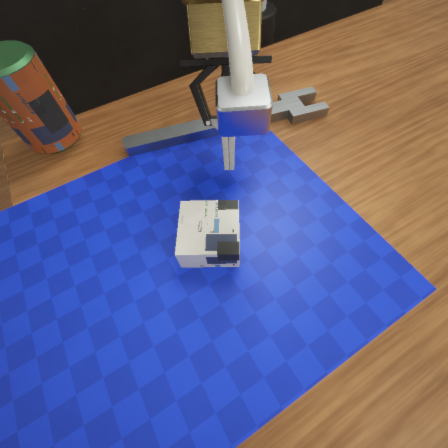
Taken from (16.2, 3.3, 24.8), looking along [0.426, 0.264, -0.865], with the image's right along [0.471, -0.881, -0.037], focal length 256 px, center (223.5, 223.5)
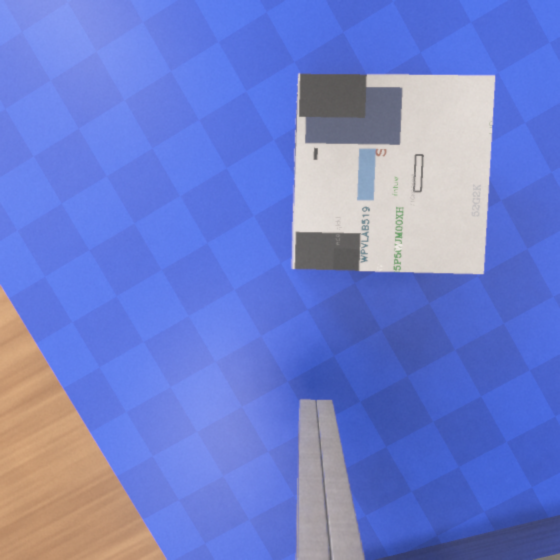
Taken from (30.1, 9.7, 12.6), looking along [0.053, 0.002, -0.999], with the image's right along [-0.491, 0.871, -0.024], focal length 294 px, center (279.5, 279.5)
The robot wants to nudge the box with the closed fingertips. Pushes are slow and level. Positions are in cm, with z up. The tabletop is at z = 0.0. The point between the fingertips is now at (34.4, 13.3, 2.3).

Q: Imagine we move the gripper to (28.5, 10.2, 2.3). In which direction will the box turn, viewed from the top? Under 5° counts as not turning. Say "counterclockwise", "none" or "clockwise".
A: clockwise

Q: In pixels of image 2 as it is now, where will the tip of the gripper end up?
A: (320, 234)

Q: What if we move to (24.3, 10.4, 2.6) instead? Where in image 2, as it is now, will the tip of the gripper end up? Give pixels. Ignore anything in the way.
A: (390, 125)

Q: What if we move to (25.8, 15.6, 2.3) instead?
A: (497, 243)
